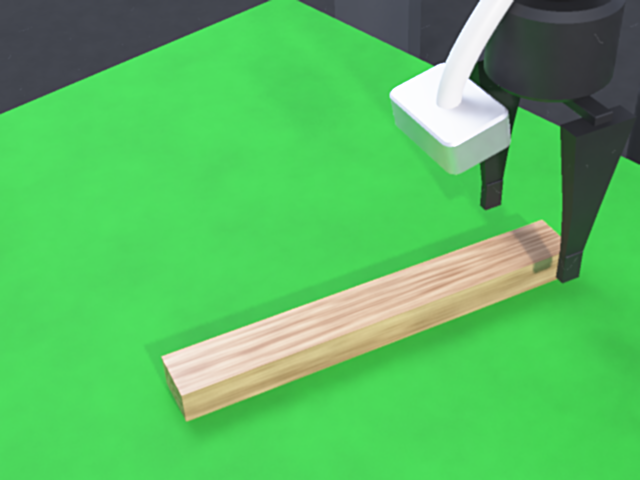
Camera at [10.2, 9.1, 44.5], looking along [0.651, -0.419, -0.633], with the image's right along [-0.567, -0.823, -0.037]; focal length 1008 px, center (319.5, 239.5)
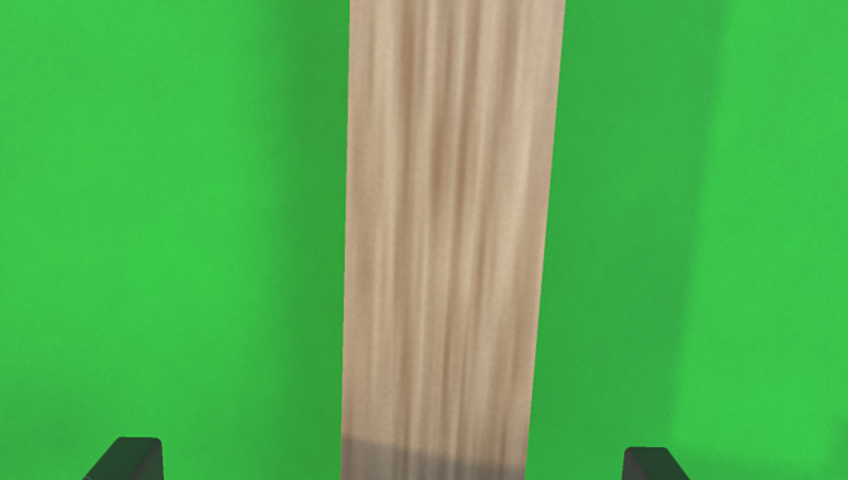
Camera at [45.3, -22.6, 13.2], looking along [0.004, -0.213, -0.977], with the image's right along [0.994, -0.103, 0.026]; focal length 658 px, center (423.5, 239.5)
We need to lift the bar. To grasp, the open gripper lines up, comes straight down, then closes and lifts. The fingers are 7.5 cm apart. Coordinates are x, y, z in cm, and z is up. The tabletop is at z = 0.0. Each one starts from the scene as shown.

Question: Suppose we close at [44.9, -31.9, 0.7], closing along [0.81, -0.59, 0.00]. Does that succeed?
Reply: No

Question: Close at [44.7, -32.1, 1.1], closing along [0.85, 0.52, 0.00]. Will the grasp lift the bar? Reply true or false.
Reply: false

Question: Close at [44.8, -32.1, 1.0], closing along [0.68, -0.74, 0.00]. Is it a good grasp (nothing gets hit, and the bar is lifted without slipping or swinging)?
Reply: No.

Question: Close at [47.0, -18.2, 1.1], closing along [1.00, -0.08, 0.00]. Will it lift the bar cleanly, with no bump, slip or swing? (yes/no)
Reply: yes

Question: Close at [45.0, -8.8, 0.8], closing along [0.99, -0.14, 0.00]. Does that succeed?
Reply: No.

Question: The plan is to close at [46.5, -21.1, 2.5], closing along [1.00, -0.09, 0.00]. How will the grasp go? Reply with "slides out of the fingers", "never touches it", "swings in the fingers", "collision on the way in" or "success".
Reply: never touches it

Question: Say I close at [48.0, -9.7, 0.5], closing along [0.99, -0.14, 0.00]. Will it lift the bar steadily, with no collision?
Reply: Yes.

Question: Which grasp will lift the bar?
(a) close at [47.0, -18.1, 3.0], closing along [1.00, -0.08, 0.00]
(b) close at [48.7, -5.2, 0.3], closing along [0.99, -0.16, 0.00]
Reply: (b)

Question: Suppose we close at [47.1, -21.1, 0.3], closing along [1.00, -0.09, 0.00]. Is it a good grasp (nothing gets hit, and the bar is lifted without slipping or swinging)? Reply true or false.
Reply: true
